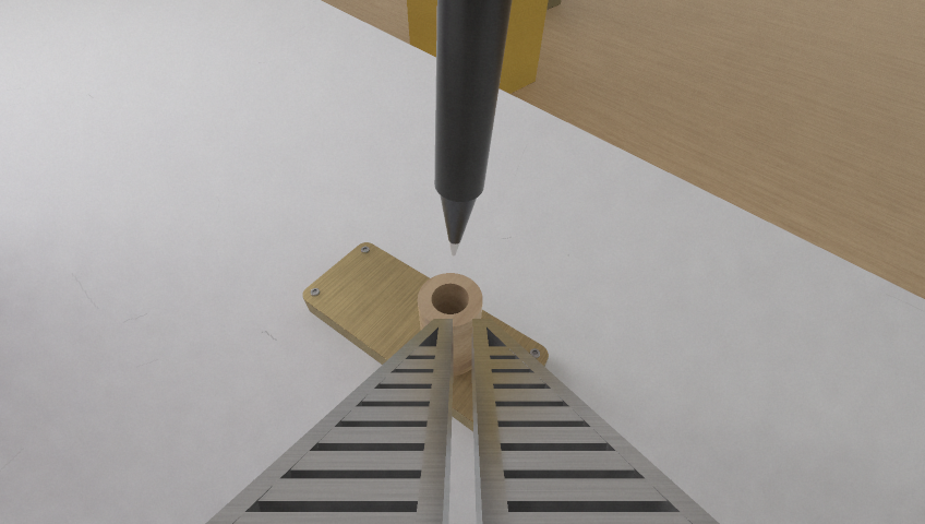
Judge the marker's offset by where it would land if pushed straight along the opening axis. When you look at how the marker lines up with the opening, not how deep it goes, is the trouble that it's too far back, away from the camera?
Yes

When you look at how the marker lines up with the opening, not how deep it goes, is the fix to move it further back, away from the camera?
No

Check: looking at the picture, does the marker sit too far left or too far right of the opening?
Too far right

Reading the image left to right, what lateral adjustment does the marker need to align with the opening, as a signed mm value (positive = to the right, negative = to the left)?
-1.1 mm

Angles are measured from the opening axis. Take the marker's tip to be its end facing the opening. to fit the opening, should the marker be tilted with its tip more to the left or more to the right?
right

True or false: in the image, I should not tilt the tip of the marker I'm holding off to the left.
True

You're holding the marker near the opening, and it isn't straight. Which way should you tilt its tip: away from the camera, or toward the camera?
toward

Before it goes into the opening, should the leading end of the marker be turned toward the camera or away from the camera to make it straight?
toward

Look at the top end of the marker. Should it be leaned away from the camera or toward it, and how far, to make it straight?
Away from the camera, 4.2 degrees
